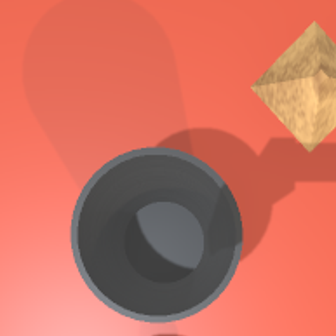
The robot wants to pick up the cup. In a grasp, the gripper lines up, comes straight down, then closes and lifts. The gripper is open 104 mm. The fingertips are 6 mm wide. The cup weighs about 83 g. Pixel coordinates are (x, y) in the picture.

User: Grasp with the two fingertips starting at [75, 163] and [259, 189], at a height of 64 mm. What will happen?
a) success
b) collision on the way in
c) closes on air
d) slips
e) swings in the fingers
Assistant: d
